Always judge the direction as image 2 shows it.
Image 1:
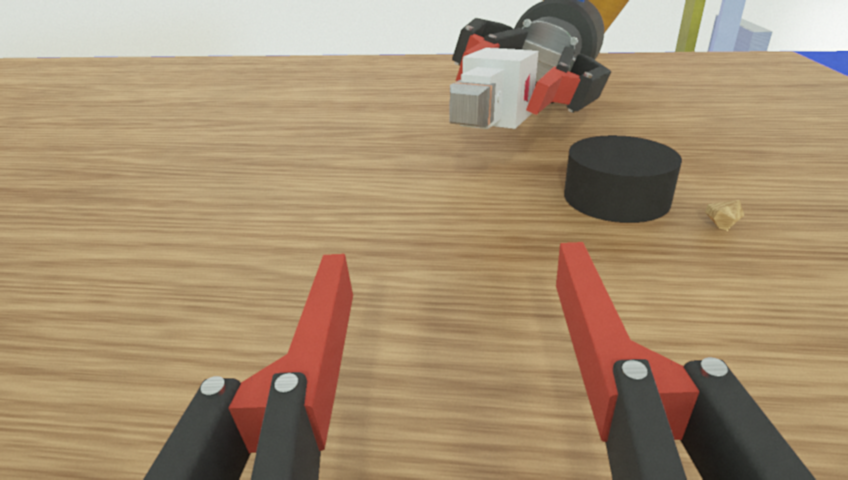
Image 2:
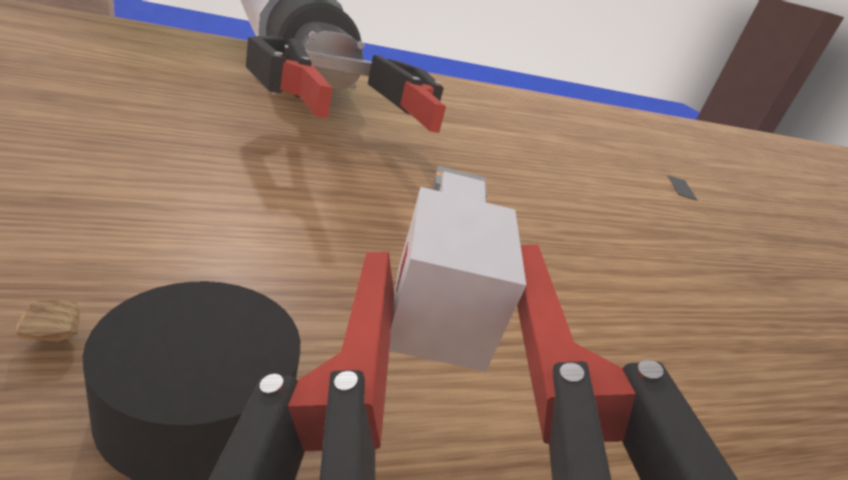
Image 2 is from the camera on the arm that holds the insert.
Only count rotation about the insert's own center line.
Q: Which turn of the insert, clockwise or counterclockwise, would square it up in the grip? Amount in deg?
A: counterclockwise, 17 degrees
